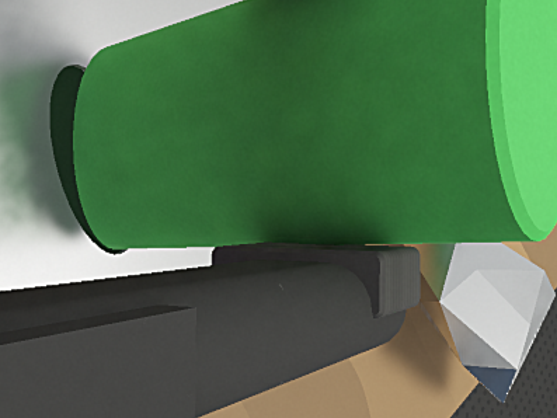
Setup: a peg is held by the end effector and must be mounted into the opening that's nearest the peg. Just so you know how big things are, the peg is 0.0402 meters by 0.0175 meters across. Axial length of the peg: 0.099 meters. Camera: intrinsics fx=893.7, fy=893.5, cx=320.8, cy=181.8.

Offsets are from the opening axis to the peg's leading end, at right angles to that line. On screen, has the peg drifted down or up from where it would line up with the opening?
Up

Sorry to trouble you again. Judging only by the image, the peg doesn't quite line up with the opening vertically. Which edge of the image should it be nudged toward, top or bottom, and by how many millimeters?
Bottom, 2.3 mm

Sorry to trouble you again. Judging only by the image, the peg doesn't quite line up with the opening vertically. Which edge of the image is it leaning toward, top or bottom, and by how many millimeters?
Top, 2.3 mm

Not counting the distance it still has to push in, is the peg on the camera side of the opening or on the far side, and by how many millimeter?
On the camera side, 2.0 mm.

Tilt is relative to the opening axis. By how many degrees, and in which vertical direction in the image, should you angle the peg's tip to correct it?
2° up

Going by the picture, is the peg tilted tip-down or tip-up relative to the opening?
tip-down

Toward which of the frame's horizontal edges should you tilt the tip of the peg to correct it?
Toward the top edge

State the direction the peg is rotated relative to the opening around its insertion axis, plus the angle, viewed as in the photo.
clockwise, 17°
